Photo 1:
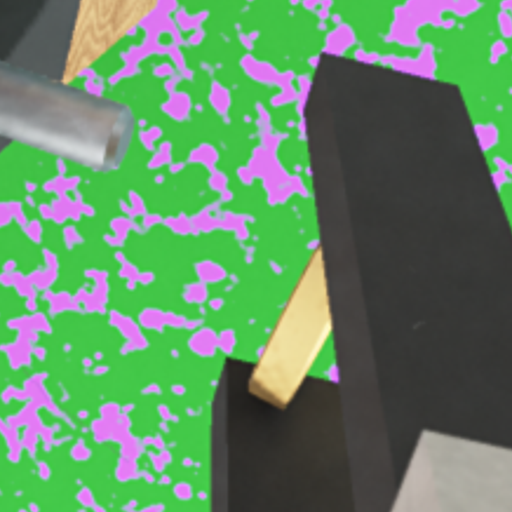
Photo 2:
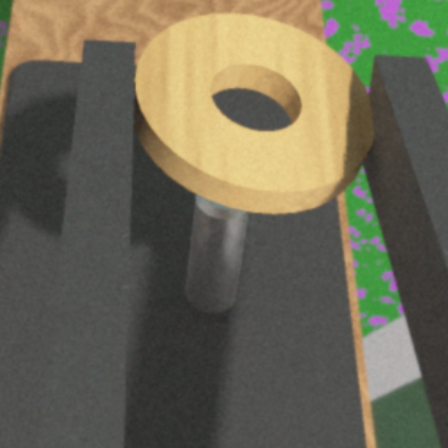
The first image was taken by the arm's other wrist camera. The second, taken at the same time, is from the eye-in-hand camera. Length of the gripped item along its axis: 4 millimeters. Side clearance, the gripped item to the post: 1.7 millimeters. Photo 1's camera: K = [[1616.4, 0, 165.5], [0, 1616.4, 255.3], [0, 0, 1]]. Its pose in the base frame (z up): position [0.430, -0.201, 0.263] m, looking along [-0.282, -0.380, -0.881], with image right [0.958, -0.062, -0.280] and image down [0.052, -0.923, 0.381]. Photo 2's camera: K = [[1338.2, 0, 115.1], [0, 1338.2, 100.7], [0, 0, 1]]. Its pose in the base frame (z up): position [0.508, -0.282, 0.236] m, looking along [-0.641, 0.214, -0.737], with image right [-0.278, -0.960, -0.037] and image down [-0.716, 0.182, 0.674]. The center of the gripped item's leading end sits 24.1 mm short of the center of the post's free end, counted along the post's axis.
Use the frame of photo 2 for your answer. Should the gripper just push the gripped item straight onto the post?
Not yet. Swing the gripped item's tail end 8° left, pivoting on its leading end. Shift the gripped item 1.8 mm left and 10.6 mm to the far side. Then guide it straight on.
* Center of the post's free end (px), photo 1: (124, 142)
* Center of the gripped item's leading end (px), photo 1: (316, 260)
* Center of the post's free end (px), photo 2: (223, 194)
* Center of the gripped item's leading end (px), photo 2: (247, 120)
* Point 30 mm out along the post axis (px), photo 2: (246, 25)
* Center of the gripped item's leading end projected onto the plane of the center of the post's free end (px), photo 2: (228, 253)
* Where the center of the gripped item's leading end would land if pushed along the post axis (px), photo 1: (91, 179)
